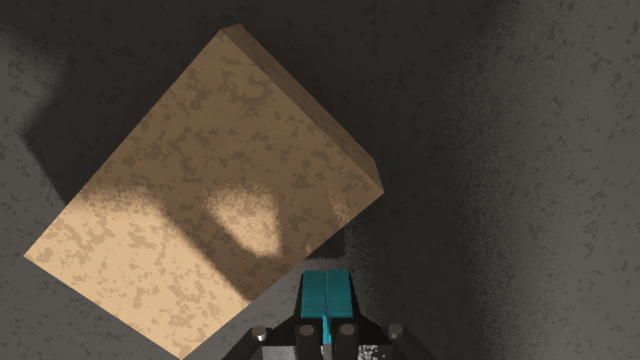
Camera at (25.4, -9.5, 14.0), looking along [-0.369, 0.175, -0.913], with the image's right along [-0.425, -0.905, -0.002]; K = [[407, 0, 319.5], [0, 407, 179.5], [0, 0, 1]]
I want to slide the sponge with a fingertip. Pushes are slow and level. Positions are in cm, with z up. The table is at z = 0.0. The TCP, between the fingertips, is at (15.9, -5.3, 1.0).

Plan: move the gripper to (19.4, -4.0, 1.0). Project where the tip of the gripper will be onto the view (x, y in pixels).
(255, 228)

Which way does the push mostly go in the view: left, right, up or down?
left

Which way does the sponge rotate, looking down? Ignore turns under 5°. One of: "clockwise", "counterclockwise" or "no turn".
no turn
